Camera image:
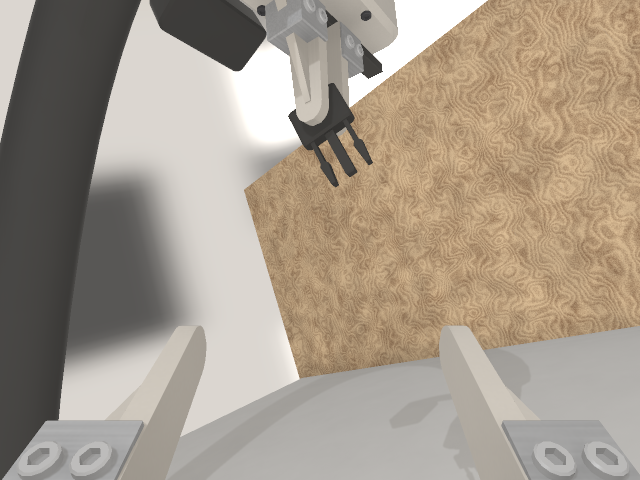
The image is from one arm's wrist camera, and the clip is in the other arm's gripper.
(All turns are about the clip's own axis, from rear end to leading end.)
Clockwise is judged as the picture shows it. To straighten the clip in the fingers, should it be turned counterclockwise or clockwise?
counterclockwise
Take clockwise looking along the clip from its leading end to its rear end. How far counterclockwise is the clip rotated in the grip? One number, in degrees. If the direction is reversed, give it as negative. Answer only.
-14
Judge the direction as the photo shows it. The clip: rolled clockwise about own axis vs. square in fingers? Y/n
yes
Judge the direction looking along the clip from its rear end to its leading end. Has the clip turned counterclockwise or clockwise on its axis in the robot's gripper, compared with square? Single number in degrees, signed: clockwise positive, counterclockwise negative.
-14
